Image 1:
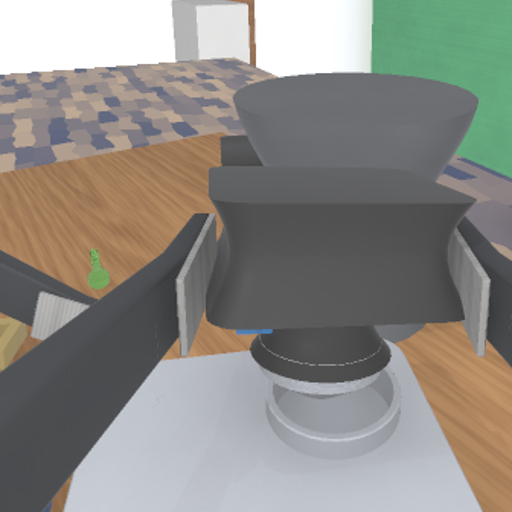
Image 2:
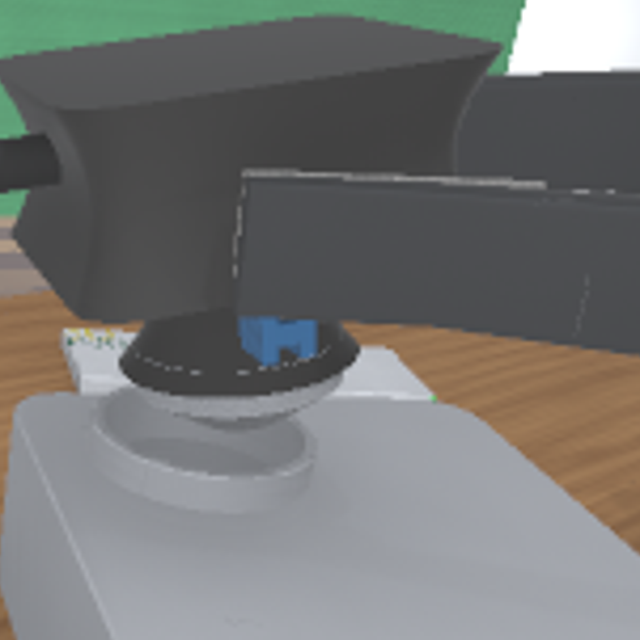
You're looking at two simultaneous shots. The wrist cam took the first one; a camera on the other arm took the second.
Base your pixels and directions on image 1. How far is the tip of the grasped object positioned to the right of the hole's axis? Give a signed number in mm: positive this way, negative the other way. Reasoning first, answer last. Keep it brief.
Leading end at (319, 385), hole at (333, 386)
Gap along the axis ≈ 4.3 mm
Pushed straight in, it lands at (319, 398)
Its miss has a component of 13.9 px to the left
Scale that way ≈ 3.82 px/mm
Offset = 13.9 / 3.82 = 3.6 mm
Answer: -3.6
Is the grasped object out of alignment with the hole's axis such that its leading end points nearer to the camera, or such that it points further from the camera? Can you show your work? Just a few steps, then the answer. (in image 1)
If it were straight, the grasped object would be seen about 50° from end-on
It's seen about 62° from end-on
Its back end leans 62 - 50 = 12° further from the camera, so its leading end points nearer to the camera
Answer: Nearer
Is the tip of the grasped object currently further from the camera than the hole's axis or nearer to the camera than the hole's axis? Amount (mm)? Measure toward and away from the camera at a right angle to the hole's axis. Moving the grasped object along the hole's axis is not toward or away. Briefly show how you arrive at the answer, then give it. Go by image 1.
Image 1: leading end at (319, 385), hole at (333, 386)
Image 2: leading end at (241, 413), hole at (204, 426)
Let g be the gap along the axis, d the offset away from image 1's camera, and s the offset to the right in image 1
s ≈ -3.6 mm
In image 1 it looks 0.3 mm out along the axis: 0.76 g + 0.65 d + 0.01 s = 0.3
In image 2 it looks 5.2 mm across the axis (right is positive): -0.98 d - 0.19 s = 5.2
Solving: g = 4.4 mm, d = -4.6 mm
Answer: 4.6 mm nearer
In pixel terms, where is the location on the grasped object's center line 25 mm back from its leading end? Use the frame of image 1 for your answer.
(322, 289)
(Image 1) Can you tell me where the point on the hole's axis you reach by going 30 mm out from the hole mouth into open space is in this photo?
(334, 287)
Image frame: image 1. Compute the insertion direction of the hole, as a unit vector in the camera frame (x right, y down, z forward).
[0.00, 0.96, 0.29]
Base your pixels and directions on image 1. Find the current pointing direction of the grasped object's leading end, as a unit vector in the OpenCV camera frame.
[-0.04, 1.00, 0.07]
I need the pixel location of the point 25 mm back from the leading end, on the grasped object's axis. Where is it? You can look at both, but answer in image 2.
(232, 254)
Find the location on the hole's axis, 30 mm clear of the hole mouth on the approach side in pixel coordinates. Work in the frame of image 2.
(238, 240)
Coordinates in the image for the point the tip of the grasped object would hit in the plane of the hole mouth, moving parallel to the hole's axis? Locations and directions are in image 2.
(236, 438)
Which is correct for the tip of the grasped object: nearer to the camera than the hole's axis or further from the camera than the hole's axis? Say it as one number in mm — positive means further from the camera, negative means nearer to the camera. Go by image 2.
-2.6
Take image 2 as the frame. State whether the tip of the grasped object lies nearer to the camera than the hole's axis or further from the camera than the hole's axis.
Nearer
